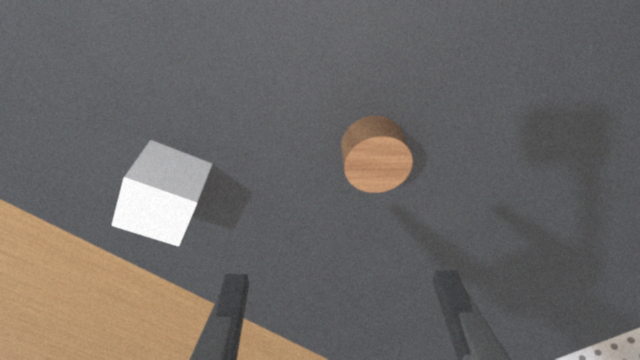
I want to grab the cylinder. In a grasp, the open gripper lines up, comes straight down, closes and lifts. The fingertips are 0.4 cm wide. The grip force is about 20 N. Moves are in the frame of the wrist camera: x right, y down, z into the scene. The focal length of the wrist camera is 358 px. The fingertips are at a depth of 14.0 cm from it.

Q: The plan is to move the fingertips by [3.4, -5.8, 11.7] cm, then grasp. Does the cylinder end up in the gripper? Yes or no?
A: Yes

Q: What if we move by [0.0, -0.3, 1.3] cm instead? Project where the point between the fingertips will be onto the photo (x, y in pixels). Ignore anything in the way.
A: [339, 262]

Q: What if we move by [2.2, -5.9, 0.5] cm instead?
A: [396, 128]

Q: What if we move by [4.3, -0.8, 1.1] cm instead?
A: [441, 250]

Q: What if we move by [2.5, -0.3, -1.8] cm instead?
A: [416, 283]

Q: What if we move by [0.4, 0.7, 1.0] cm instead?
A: [348, 287]

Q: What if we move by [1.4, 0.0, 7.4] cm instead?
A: [357, 243]

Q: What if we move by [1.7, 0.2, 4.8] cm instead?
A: [368, 256]
